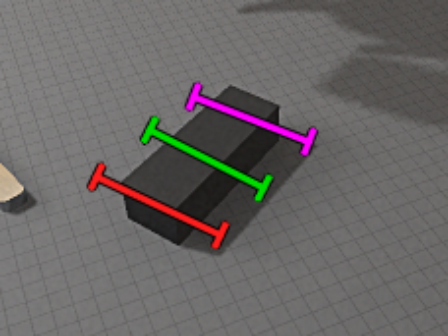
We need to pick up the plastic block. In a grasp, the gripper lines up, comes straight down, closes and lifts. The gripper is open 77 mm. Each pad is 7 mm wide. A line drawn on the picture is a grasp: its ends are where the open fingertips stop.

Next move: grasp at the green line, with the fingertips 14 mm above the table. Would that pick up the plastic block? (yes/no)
yes
